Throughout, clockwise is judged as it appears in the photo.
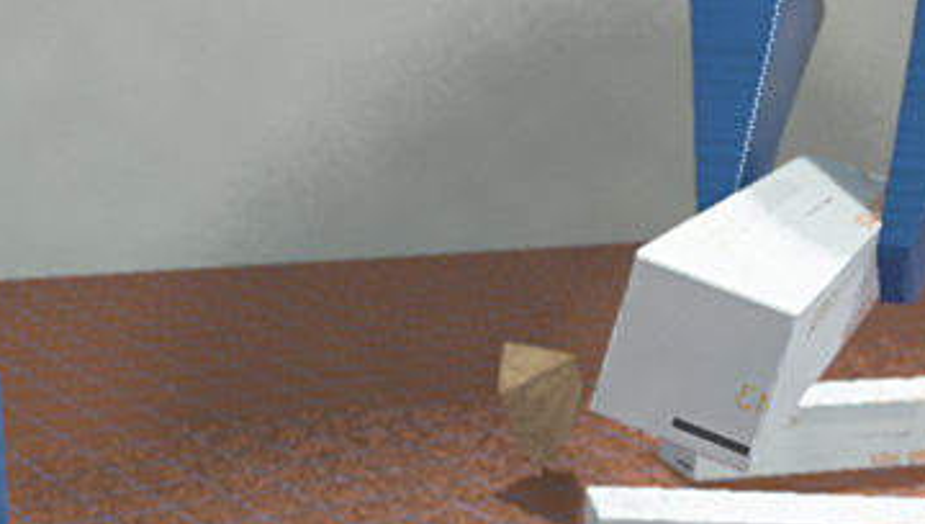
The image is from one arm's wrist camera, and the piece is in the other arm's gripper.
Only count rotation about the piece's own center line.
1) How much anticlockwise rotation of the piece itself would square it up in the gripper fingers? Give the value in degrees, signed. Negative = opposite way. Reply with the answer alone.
15

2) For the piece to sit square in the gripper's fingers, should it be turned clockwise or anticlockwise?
Anticlockwise
